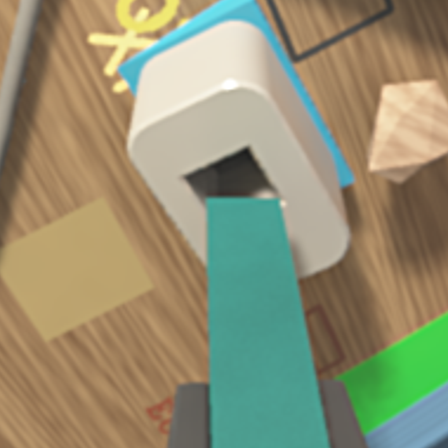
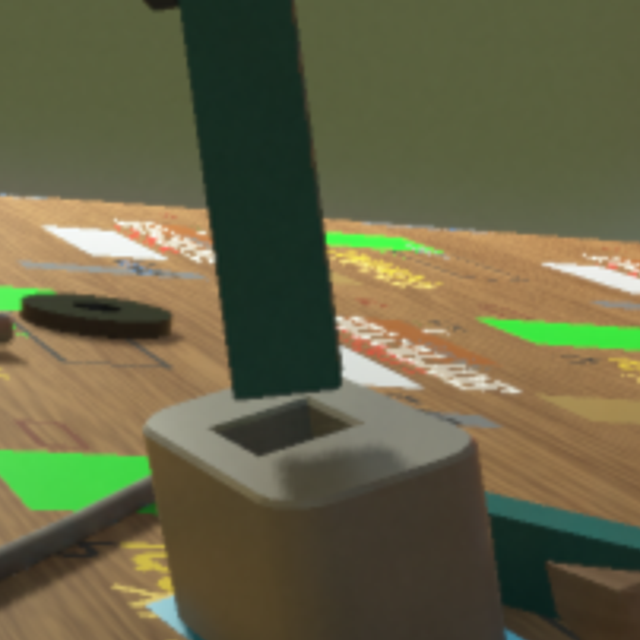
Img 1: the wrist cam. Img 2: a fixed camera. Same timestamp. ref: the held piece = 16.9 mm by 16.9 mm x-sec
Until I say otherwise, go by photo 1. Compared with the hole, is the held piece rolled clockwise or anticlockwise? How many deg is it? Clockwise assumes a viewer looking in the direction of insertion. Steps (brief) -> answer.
Across its tip, its midline runs from [208, 229] to [276, 229]
Matched to the hole, that would run from [212, 243] to [272, 214]
So it's rolled about 29° clockwise
Answer: 29 degrees clockwise
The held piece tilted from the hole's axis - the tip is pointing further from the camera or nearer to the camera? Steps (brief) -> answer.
If it were straight, the held piece would be seen about 36° from end-on
It's seen about 28° from end-on
Its rear end leans 36 - 28 = 8° nearer to the camera, so its tip points further from the camera
Answer: further
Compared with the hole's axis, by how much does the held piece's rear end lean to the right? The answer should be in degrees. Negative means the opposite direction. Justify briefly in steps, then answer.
Tip at [242, 229]
50 mm back along its center line: [255, 355]
If it were straight, that would be at [248, 384]
The difference has a component of 7.9 px to the right
At about 5.4 px/mm, that's 7.9 / 5.4 = 1.5 mm
Its rear end leans asin(1.5 / 50) = 2° that way, so its tip points to the left
Answer: 2
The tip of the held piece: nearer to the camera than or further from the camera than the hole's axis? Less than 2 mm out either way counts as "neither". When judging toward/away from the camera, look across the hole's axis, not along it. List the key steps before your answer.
Photo 1: tip at [242, 229], hole at [232, 191]
Photo 2: tip at [289, 386], hole at [284, 425]
Let g be the gap along the axis, d the offset away from photo 1's camera, and s the offset to the right in photo 1
s ≈ 2.0 mm
In photo 1 it looks 9.1 mm out along the axis: 0.56 g + 0.83 d - 0.01 s = 9.1
In photo 2 it looks 6.1 mm out along the axis: 0.94 g - 0.33 d - 0.01 s = 6.1
Solving: g = 8.4 mm, d = 5.3 mm
Answer: further
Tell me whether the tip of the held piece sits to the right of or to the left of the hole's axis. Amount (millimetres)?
2.0 mm right
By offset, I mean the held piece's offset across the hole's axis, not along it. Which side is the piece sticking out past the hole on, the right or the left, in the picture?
right
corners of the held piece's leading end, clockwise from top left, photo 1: [208, 199], [277, 198], [275, 258], [208, 259]
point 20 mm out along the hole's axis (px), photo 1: [234, 241]
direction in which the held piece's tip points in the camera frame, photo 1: [-0.02, -0.27, 0.96]
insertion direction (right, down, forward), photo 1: [0.01, -0.41, 0.91]
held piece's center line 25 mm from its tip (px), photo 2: [269, 232]
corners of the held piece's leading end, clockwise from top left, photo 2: [243, 383], [340, 372], [338, 389], [237, 401]
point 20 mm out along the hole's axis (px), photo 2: [264, 310]
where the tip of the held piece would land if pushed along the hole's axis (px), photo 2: [297, 435]
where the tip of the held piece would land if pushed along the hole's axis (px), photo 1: [241, 209]
